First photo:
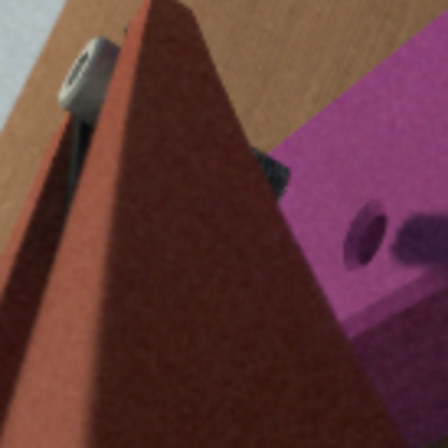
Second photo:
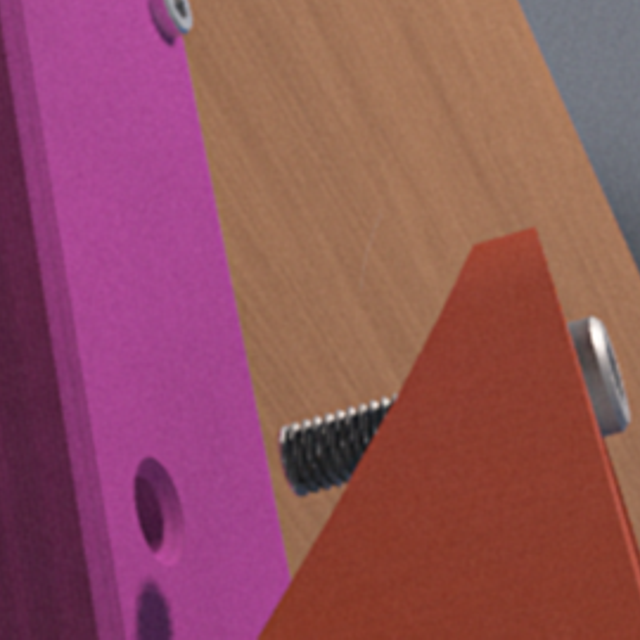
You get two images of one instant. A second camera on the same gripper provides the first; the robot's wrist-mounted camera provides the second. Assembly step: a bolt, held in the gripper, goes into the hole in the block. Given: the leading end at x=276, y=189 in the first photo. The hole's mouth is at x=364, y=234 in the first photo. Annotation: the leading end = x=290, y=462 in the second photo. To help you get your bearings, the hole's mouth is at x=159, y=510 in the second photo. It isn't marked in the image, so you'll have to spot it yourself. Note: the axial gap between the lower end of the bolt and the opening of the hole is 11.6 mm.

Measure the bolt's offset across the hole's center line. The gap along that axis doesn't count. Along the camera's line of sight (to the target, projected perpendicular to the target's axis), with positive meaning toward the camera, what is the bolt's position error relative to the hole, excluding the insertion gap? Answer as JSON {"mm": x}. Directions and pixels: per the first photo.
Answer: {"mm": -0.9}
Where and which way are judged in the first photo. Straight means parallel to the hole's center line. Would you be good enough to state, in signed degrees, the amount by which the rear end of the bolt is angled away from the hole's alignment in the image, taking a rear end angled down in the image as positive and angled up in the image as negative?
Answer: -3°
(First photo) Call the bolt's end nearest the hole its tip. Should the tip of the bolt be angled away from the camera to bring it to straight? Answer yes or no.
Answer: yes
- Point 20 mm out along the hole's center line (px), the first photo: x=217, y=156
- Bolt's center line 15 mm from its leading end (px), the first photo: x=167, y=123
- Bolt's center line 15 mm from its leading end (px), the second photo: x=467, y=412
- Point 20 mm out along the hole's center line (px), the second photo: x=388, y=442
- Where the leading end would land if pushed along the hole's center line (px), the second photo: x=160, y=501
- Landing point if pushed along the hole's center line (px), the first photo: x=361, y=234
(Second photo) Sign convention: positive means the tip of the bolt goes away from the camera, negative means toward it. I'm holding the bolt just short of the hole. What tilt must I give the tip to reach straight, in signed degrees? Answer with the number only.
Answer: 3
